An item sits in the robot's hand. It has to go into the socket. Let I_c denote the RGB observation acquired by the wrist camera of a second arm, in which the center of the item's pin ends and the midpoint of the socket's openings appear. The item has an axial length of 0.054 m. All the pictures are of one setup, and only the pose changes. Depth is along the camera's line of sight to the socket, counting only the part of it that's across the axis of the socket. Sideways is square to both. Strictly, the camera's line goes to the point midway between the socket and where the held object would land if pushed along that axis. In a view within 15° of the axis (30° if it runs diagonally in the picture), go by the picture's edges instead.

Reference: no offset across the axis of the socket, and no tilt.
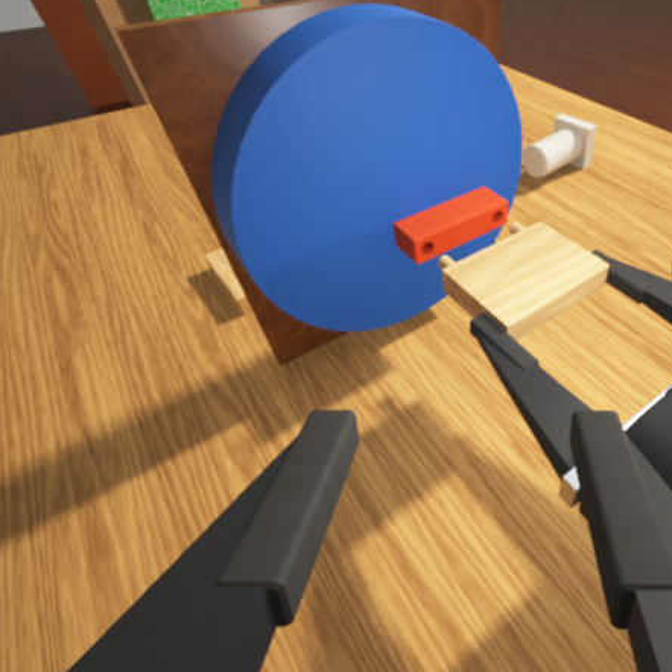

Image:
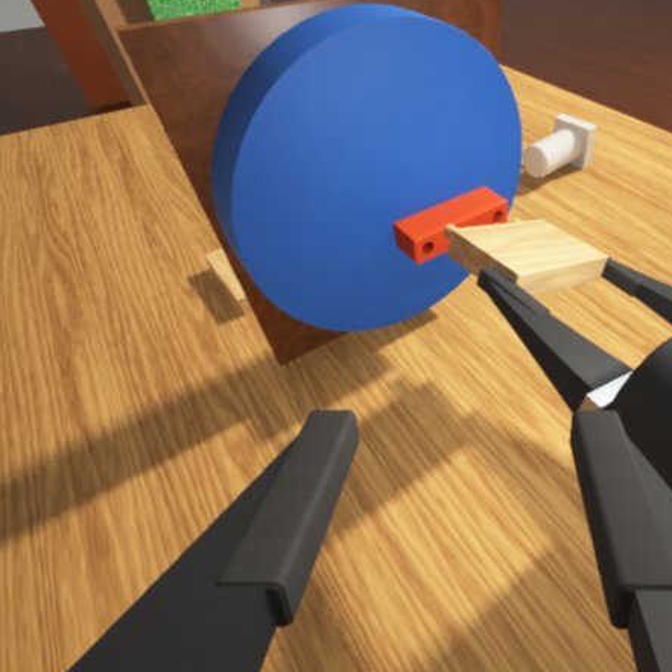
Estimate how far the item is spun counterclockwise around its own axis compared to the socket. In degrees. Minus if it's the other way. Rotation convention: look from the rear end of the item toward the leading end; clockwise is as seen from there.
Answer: -18
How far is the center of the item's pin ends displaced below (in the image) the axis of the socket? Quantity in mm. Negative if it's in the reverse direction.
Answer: -7.6
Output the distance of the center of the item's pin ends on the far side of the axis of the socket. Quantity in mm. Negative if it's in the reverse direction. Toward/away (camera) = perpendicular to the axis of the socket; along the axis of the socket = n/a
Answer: 3.2
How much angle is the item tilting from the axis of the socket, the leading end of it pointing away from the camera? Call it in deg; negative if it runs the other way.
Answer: 2
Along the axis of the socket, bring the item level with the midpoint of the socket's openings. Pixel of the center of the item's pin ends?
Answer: (476, 222)

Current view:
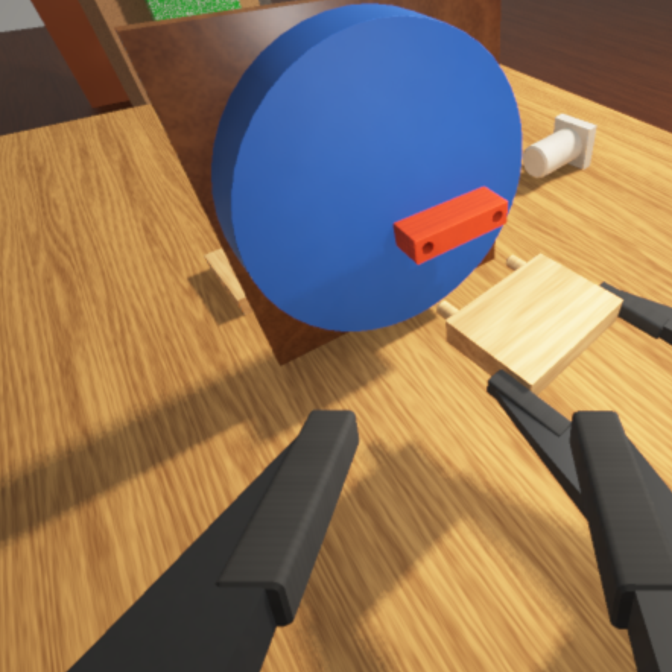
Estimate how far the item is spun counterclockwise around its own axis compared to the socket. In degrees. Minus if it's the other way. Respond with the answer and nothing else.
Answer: 0
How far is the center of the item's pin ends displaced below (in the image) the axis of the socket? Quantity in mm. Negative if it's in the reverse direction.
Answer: 14.7
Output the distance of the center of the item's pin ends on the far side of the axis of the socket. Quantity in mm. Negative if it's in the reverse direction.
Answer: -10.5
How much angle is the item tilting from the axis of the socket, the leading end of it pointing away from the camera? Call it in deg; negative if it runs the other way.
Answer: -6
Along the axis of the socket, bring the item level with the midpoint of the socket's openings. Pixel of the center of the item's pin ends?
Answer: (434, 246)

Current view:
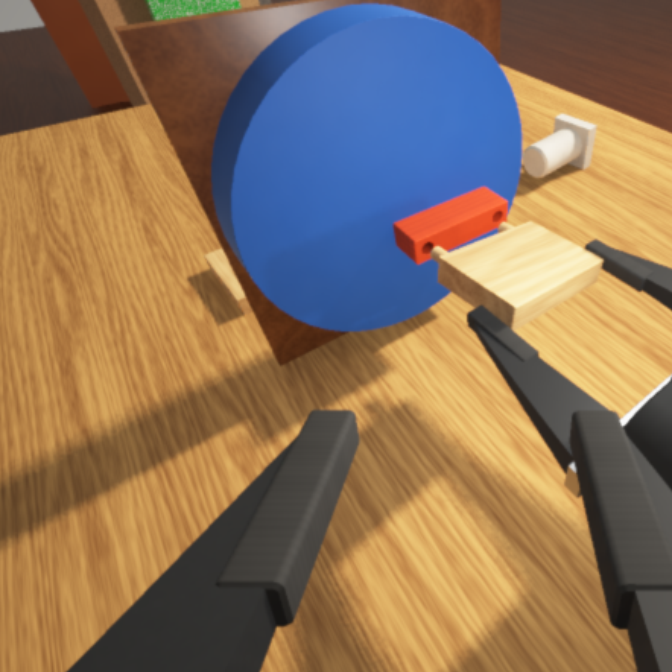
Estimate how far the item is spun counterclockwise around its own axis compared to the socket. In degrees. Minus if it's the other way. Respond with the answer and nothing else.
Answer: -10
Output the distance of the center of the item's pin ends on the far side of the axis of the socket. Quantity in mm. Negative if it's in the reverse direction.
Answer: -6.3
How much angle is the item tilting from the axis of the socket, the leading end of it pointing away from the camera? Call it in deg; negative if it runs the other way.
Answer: -3
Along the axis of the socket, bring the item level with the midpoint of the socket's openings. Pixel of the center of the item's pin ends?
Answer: (456, 228)
